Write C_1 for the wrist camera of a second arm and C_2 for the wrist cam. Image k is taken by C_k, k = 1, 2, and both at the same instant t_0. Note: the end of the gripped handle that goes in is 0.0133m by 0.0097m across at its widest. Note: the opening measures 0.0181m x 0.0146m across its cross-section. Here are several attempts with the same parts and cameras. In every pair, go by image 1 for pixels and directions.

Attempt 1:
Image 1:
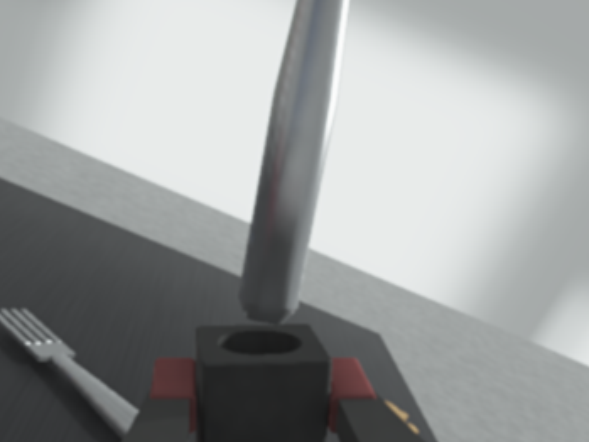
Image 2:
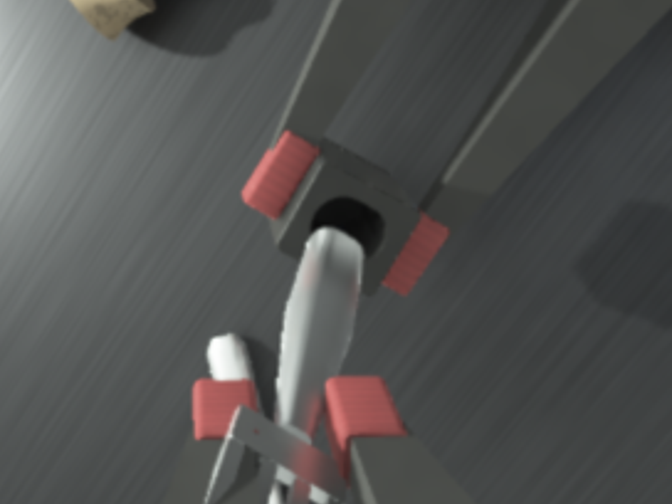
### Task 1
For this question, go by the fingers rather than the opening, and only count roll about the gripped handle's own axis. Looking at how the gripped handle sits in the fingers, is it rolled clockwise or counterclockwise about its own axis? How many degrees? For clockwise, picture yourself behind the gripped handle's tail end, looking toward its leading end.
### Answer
Clockwise, 30.5 degrees
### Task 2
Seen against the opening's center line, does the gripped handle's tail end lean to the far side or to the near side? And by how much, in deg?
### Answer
Far side, 7.7 degrees
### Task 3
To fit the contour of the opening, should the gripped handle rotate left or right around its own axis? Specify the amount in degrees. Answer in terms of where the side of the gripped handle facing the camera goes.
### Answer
Right, 2.5 degrees
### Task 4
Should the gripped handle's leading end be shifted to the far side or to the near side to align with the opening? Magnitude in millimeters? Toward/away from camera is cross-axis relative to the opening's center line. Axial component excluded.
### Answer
Near side, 4 mm
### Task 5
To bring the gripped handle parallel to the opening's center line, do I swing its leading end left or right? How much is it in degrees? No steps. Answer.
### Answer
Right, 8.2 degrees

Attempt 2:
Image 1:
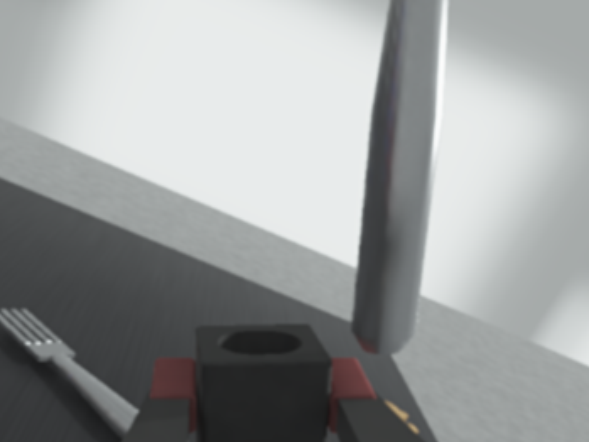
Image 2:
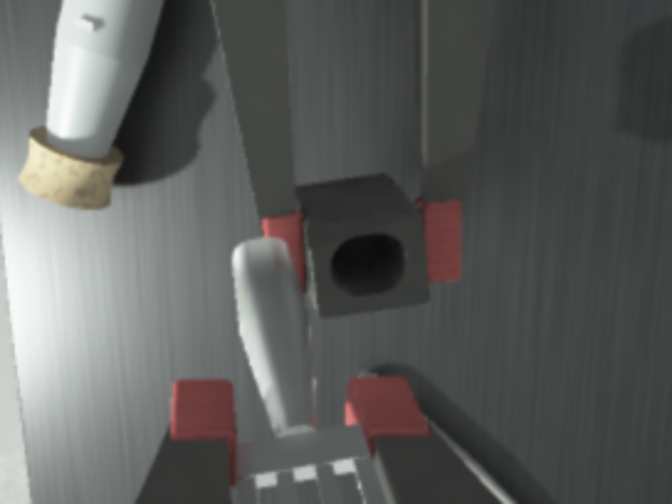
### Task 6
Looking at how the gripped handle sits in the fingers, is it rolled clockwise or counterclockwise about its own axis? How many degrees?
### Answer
Counterclockwise, 10.1 degrees
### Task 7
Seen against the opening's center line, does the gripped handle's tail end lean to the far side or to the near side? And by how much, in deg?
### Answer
Far side, 1.6 degrees
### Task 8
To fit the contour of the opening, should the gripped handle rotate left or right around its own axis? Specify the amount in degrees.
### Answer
Left, 2.3 degrees
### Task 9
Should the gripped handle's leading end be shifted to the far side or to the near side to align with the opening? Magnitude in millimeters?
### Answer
0 mm
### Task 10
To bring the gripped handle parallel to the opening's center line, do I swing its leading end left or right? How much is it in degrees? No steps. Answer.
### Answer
Right, 0.4 degrees

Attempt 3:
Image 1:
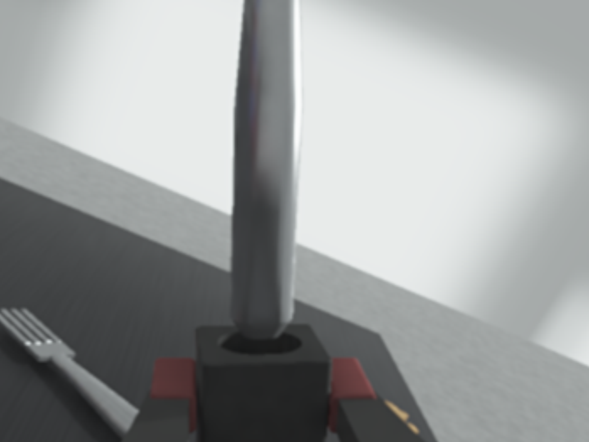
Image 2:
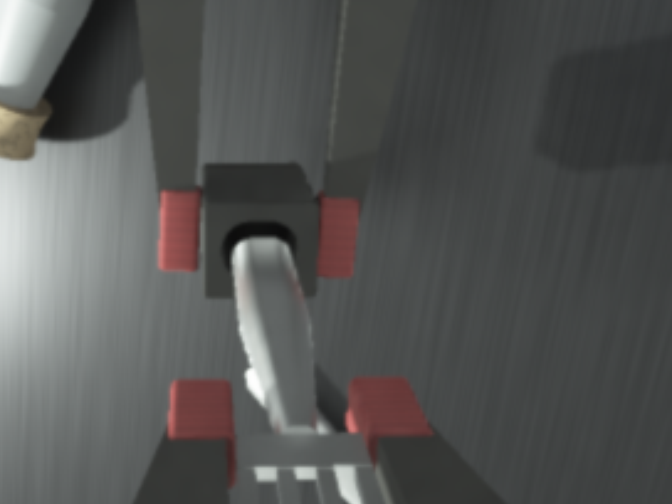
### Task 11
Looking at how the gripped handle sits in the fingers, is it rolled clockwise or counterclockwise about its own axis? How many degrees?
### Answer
0.0 degrees
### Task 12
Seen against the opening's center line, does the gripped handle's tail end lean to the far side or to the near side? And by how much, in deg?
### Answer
0.0 degrees
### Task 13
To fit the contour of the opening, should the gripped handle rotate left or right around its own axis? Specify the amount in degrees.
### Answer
0.0 degrees
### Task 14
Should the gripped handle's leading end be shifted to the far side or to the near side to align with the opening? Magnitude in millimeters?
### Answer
0 mm
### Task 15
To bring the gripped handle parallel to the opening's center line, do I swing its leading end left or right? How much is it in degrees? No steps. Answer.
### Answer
0.0 degrees

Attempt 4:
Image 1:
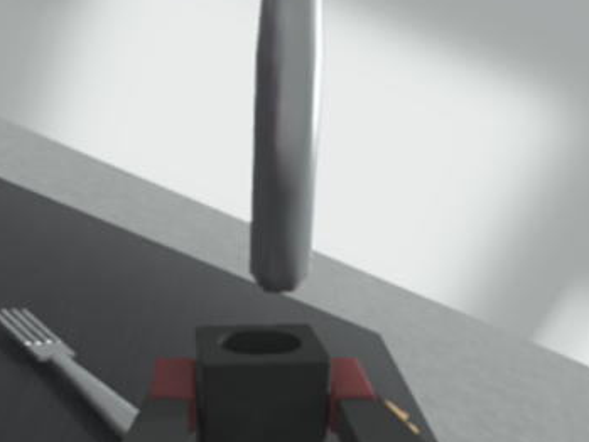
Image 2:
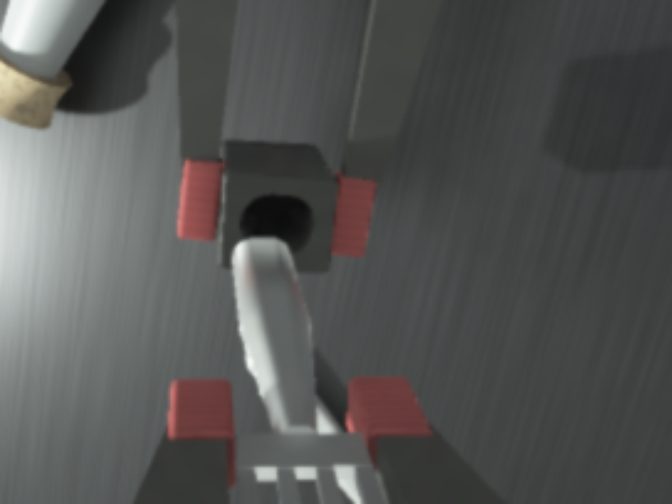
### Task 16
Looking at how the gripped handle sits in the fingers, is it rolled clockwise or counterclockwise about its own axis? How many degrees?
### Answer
0.0 degrees
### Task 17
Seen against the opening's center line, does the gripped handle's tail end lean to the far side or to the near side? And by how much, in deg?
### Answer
0.0 degrees
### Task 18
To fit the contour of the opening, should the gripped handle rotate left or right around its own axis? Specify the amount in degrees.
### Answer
Left, 3.7 degrees
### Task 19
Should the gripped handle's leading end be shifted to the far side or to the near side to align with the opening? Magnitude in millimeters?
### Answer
Near side, 5 mm
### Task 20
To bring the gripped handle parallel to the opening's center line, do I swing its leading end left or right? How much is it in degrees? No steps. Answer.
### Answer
0.0 degrees

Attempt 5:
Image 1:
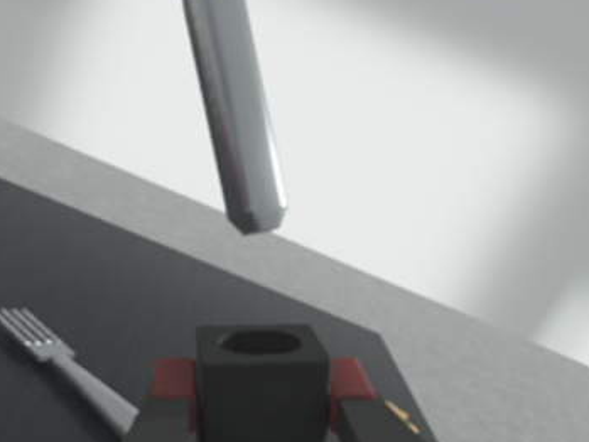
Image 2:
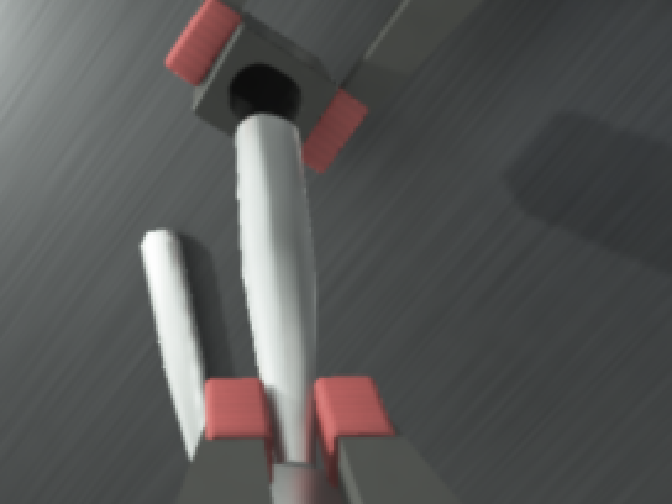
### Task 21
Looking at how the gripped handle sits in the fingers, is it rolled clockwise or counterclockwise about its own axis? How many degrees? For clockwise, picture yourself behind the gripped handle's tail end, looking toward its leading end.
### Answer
Clockwise, 12.1 degrees
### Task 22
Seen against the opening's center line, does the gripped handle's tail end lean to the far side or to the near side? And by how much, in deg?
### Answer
Far side, 16.4 degrees
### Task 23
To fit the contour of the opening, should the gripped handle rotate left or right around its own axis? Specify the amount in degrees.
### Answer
Left, 19.1 degrees
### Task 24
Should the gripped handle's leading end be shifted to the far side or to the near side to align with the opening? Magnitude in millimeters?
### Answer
Near side, 2 mm
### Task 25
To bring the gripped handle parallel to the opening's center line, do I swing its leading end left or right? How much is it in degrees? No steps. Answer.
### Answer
Left, 13.8 degrees

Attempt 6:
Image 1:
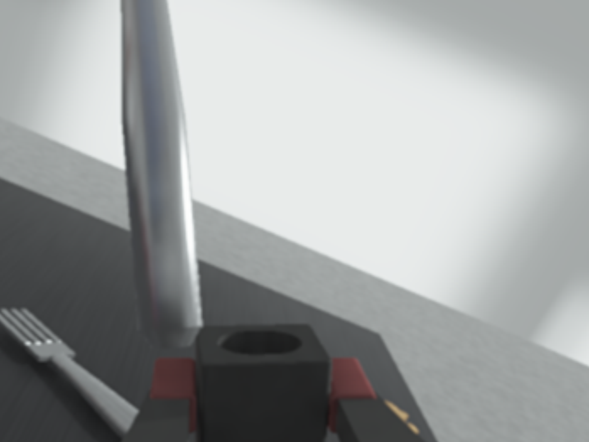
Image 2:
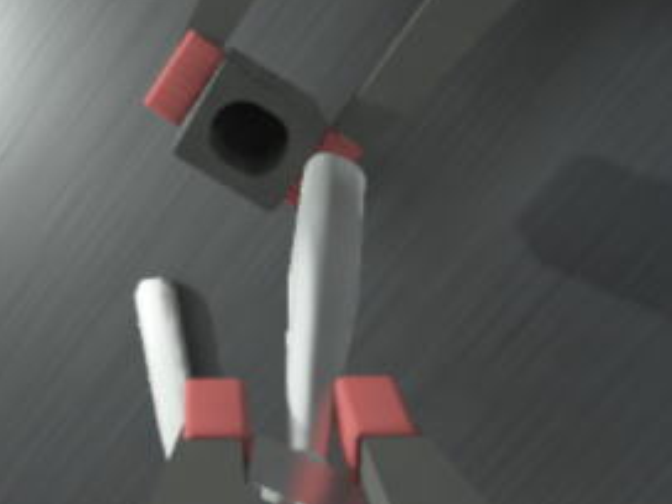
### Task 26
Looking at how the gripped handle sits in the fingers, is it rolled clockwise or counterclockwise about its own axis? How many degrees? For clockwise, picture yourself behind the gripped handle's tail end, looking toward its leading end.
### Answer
Clockwise, 26.1 degrees
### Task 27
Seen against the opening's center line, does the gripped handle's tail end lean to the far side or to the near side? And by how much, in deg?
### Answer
Far side, 17.3 degrees
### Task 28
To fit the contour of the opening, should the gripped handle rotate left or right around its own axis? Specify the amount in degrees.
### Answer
Left, 3.4 degrees
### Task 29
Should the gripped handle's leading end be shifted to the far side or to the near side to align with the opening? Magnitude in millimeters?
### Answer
Far side, 6 mm
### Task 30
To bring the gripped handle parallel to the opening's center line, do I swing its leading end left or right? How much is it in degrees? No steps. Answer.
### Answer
Left, 4.8 degrees
